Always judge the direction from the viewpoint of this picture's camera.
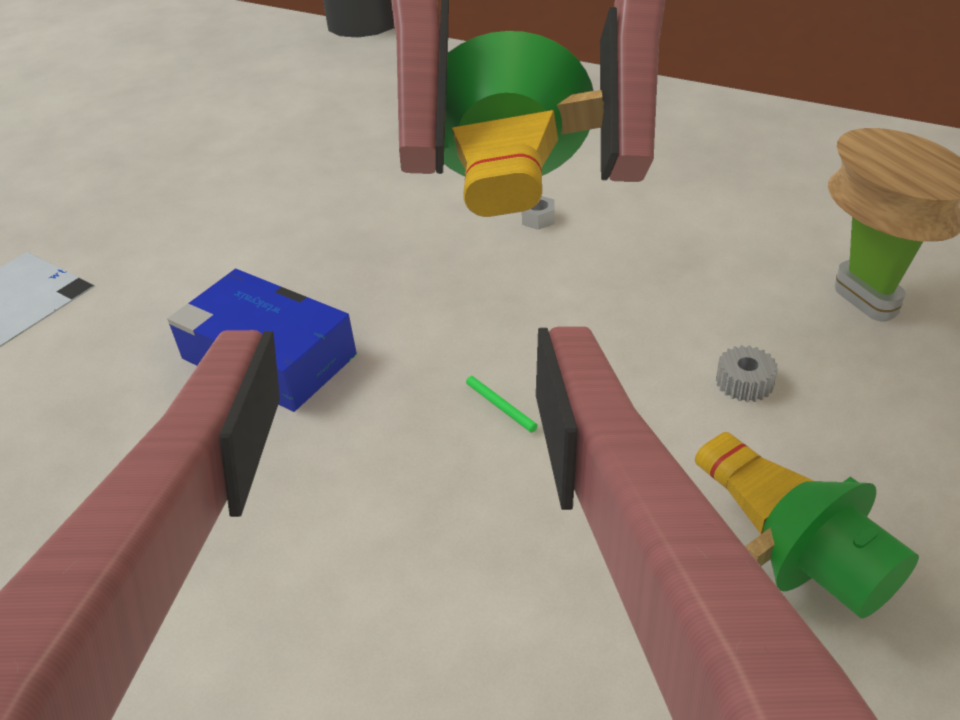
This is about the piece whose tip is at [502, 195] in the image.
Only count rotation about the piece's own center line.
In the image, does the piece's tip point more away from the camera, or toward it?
toward
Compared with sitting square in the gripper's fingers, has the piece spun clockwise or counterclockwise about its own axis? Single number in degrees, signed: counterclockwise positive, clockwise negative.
14
